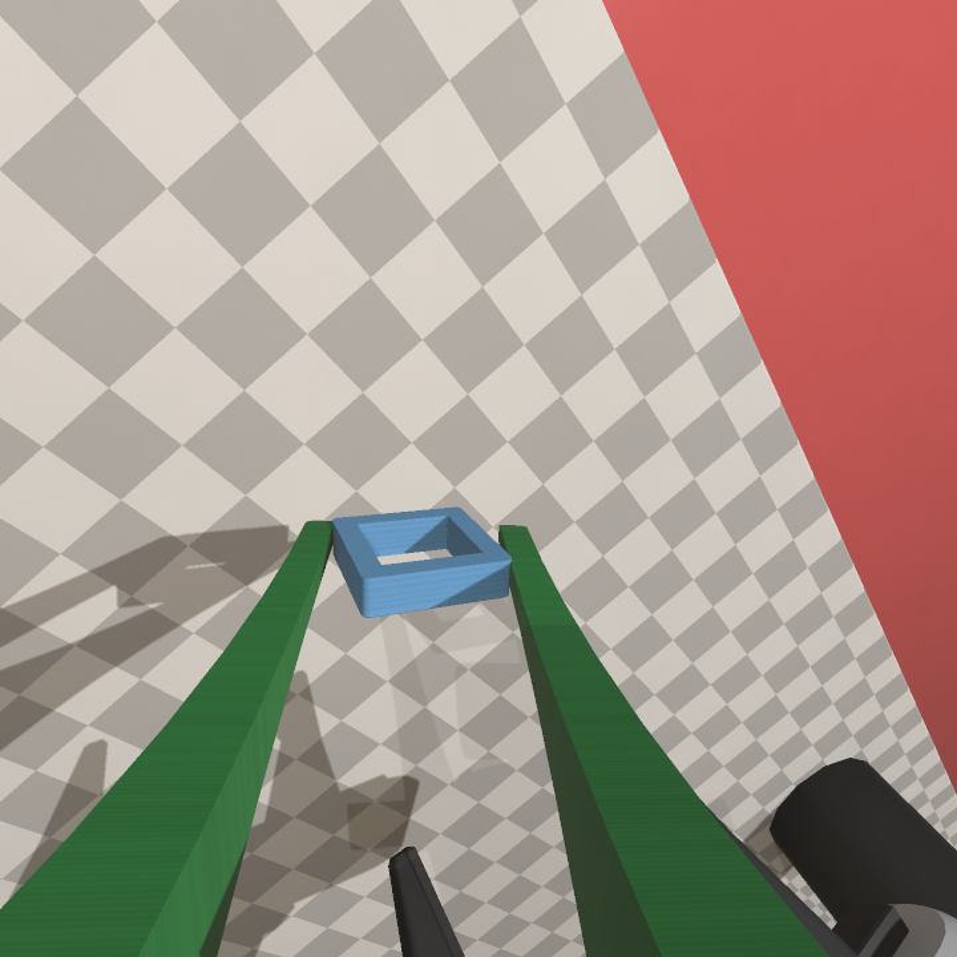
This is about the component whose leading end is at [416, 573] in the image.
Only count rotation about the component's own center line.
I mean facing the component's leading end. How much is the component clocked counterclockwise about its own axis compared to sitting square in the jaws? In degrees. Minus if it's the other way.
-18.1
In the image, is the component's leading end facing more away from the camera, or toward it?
Away
